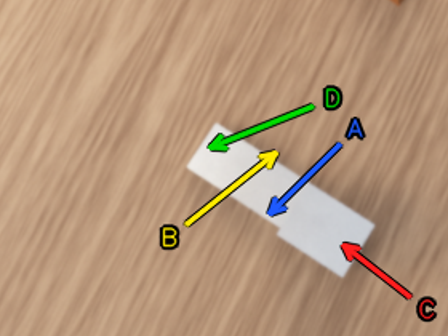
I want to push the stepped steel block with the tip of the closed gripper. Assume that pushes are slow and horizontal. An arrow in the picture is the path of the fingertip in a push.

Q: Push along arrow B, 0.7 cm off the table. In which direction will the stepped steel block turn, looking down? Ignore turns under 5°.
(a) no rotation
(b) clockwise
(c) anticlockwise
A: b
